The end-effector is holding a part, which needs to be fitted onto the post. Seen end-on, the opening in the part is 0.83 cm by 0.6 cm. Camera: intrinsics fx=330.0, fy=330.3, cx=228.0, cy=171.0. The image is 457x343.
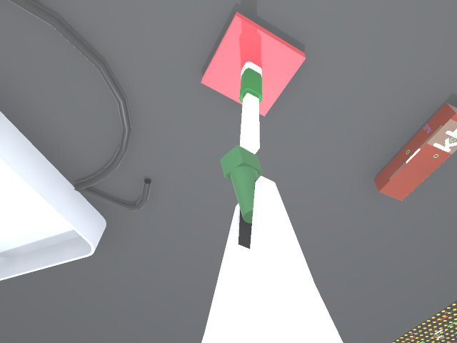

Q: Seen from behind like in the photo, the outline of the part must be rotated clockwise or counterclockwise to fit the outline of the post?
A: counterclockwise
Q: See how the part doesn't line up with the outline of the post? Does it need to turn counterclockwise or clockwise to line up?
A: counterclockwise
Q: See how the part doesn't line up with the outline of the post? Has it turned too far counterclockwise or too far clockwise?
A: clockwise
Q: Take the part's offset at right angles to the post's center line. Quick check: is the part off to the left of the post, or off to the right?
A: It's off to the left.
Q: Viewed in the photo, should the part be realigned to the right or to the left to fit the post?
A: Right
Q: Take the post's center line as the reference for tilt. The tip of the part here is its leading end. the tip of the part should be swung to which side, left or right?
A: right
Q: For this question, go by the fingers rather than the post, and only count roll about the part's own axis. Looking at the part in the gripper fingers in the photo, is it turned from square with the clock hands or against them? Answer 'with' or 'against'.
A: with
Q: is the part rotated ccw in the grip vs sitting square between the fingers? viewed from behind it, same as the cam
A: no
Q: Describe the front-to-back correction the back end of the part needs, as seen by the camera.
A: Leaning toward the camera
